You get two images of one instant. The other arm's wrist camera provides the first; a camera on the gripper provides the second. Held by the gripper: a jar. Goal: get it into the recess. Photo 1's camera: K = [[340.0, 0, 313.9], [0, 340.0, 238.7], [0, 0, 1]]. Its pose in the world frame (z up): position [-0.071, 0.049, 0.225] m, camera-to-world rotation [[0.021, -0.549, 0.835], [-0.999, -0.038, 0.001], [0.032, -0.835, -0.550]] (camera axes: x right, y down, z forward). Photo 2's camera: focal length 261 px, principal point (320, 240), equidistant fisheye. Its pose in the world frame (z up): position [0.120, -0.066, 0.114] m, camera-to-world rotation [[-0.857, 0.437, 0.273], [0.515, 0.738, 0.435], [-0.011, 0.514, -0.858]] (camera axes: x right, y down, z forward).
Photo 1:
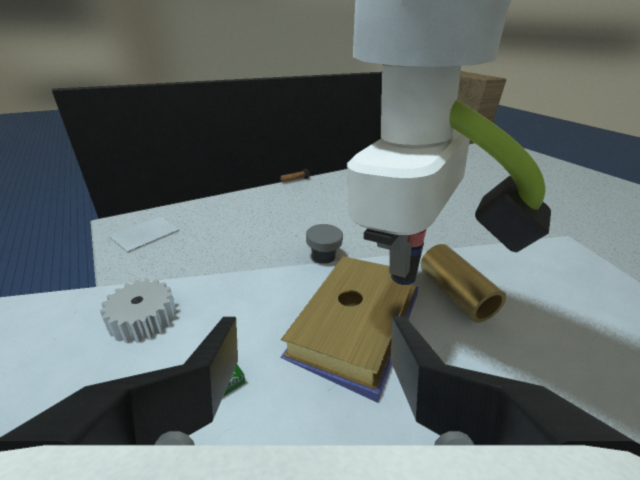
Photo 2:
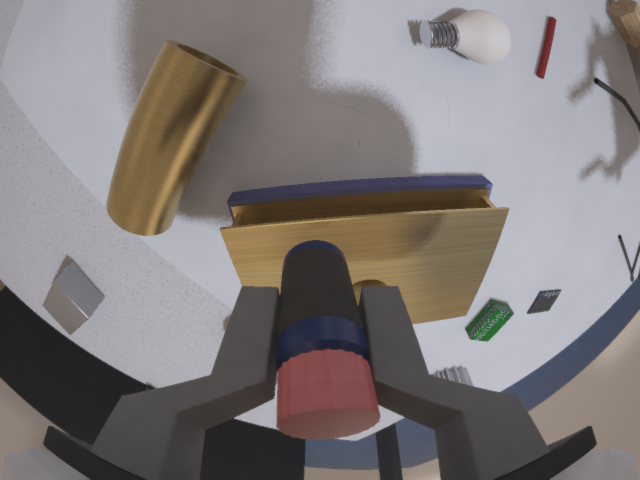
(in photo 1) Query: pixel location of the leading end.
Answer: (402, 278)
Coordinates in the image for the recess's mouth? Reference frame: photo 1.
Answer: (350, 298)
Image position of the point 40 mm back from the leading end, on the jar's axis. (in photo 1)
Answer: (410, 239)
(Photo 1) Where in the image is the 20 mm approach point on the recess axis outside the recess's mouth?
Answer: (349, 279)
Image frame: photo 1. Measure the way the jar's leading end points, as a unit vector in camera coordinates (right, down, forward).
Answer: [0.01, 0.80, 0.60]
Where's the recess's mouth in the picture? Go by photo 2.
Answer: (367, 294)
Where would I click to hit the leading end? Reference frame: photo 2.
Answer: (314, 263)
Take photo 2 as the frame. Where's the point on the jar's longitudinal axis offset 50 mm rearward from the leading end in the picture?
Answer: (327, 415)
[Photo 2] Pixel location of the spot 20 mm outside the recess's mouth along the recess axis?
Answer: (372, 330)
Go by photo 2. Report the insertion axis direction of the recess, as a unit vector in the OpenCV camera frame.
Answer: [0.00, -0.61, 0.79]
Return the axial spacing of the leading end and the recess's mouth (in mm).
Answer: 17.3 mm
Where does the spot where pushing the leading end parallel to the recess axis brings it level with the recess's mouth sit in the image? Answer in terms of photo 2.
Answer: (315, 232)
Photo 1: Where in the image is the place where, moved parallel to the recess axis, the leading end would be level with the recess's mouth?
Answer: (401, 294)
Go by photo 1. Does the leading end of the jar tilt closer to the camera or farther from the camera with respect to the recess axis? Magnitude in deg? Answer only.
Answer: farther, 6°
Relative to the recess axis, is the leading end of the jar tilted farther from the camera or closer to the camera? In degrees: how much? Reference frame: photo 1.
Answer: farther, 6°
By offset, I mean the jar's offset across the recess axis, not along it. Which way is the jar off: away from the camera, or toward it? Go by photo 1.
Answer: away
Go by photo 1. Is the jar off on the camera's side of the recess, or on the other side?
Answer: the other side
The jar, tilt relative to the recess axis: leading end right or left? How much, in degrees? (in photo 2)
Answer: left, 5°
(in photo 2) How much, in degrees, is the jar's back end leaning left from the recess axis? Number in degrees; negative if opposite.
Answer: -5
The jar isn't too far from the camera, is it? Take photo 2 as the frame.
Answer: No, it isn't.
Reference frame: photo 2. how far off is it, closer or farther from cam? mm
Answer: closer, 39.3 mm
